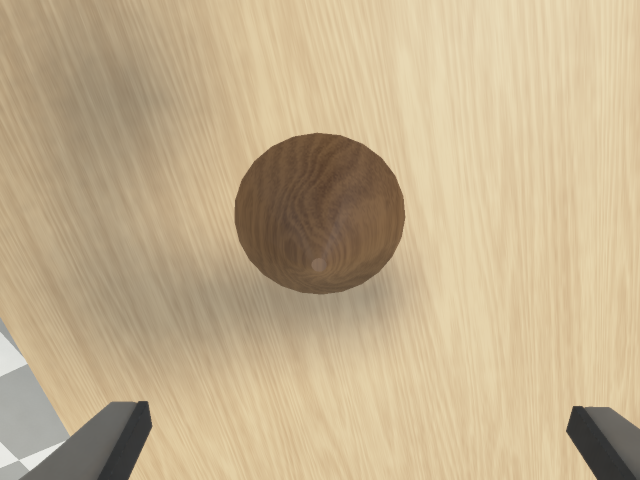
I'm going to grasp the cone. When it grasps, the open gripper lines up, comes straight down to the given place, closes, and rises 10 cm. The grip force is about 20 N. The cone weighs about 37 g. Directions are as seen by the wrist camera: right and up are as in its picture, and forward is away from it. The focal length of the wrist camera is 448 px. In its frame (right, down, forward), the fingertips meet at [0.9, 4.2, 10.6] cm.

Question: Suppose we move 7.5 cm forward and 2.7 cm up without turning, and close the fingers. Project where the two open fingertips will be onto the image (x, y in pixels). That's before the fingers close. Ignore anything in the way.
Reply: [221, 273] and [466, 276]

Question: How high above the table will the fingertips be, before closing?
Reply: 1.4 cm

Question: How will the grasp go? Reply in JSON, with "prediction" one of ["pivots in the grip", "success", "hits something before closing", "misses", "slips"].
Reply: {"prediction": "slips"}

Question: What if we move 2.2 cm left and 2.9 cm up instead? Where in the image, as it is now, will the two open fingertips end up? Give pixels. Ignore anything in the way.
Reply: [57, 290] and [474, 294]

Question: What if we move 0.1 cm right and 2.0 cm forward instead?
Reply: [182, 385] and [532, 389]
